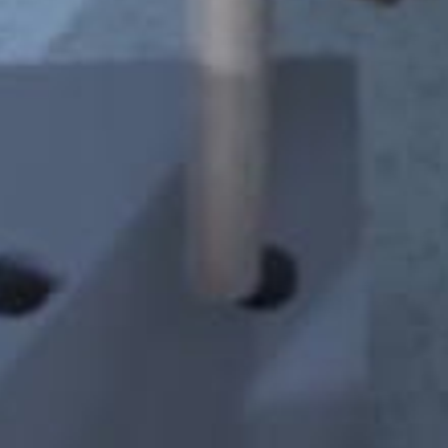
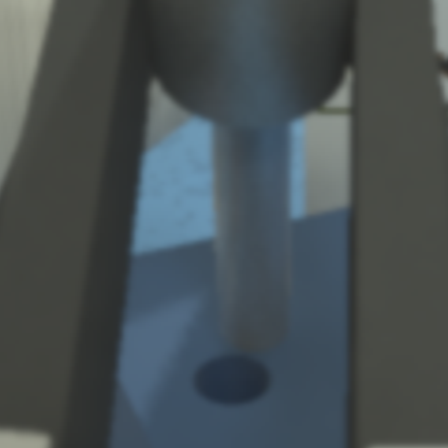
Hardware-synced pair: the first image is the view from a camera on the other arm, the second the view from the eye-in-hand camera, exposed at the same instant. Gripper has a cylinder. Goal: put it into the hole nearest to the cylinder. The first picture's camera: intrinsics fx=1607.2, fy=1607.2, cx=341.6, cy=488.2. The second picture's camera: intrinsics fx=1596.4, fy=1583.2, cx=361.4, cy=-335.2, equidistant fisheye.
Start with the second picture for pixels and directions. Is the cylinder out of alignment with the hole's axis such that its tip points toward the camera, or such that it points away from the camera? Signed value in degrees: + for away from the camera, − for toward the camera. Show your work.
If it were straight, the cylinder would be seen about 50° from end-on
It's seen about 34° from end-on
Its upper end leans 50 - 34 = 16° toward the camera, so its tip points away from the camera
=> 16
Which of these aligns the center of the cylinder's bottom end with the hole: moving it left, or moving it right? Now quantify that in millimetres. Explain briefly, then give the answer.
Tip at (254, 323), hole at (232, 379)
Gap along the axis ≈ 4.3 mm
Pushed straight in, it lands at (255, 358)
Its miss has a component of 24.3 px right
Scale that way ≈ 11.04 px/mm
Offset = 24.3 / 11.04 = 2.2 mm
=> left, 2.2 mm
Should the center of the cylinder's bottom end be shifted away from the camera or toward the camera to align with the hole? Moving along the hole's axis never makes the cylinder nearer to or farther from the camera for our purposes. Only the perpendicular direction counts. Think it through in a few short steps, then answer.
The second picture: tip at (254, 323), hole at (232, 379)
The first picture: tip at (224, 275), hole at (261, 277)
Let g be the gap along the axis, d the offset away from the second picture's camera, and s the offset to the right in the second picture
s ≈ 2.2 mm
In the second picture it looks 5.2 mm out along the axis: 0.75 g + 0.67 d - 0.01 s = 5.2
In the first picture it looks 0.5 mm out along the axis: 0.48 g - 0.8 d + 0.36 s = 0.5
Solving: g = 4.3 mm, d = 3.0 mm
=> toward
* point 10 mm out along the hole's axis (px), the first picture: (254, 221)
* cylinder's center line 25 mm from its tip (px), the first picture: (230, 43)
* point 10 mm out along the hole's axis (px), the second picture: (228, 296)
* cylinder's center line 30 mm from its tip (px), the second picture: (251, 109)
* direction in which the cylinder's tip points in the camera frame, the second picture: [-0.04, 0.84, 0.53]
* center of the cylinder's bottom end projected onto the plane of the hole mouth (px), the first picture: (227, 298)
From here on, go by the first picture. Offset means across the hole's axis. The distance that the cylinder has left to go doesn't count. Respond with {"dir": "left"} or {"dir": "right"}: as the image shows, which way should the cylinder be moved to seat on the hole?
{"dir": "right"}
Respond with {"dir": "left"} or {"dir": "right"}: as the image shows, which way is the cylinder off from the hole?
{"dir": "left"}
